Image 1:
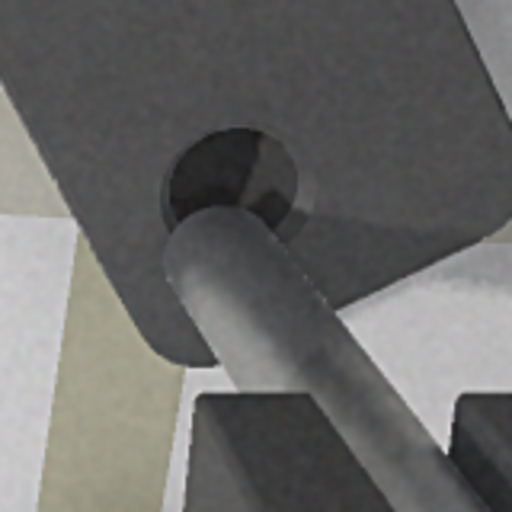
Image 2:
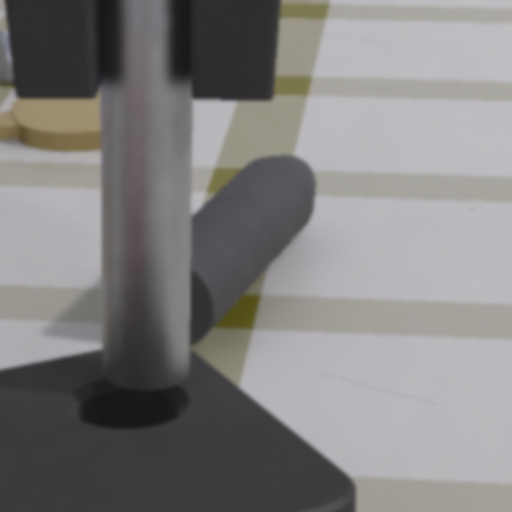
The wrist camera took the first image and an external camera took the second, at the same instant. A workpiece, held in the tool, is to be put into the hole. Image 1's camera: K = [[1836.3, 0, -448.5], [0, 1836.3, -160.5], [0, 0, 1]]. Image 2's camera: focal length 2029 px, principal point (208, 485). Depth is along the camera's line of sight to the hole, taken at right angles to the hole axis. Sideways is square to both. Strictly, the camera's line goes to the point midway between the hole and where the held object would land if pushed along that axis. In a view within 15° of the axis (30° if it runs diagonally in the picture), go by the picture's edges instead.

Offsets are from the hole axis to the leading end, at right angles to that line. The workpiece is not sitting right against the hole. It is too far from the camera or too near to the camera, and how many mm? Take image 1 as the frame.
Too far from the camera, by 3.0 mm.
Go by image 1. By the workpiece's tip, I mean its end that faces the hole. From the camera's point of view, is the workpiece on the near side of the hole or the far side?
The far side.
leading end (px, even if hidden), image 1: (216, 251)
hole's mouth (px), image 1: (238, 193)
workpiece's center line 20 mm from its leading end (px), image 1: (309, 383)
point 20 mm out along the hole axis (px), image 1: (342, 320)
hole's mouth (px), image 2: (128, 402)
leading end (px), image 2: (145, 379)
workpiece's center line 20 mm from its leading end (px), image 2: (146, 195)
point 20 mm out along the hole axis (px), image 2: (123, 213)
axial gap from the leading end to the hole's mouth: 0.02 cm
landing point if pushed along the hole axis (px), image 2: (145, 381)
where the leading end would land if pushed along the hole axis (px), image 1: (215, 250)
